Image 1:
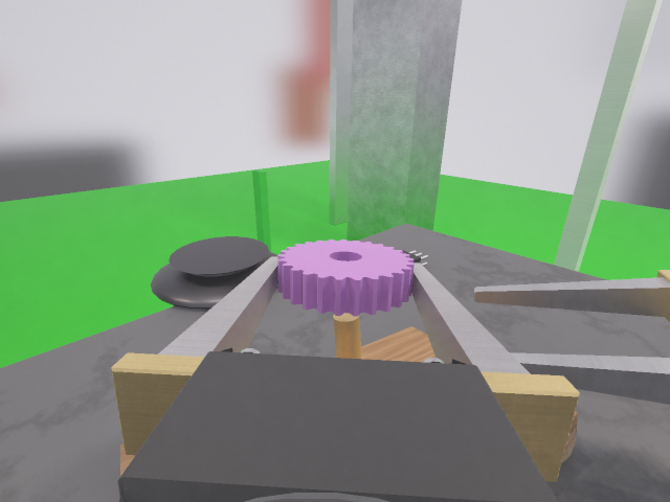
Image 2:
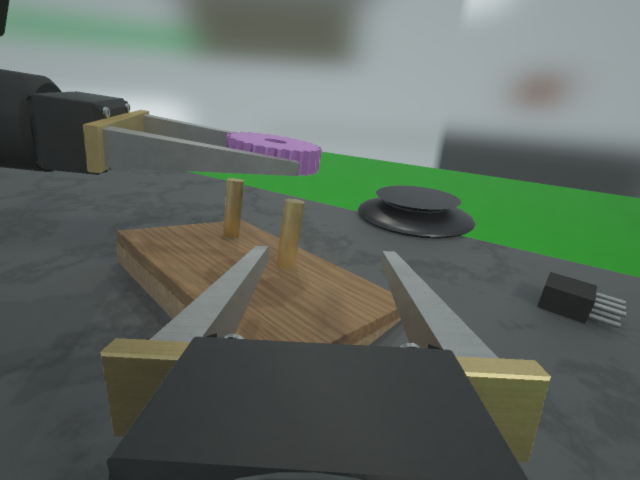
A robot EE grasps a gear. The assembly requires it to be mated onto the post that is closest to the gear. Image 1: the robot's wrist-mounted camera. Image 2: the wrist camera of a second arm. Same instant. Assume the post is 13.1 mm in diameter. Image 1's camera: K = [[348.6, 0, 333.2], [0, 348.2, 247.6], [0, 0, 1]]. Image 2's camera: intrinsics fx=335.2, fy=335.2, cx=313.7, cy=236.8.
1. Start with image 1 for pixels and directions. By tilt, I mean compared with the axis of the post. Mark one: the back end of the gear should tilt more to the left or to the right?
left
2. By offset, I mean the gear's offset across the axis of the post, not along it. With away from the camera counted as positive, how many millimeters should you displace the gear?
16.9 mm
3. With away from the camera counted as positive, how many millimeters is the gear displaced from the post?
-16.9 mm
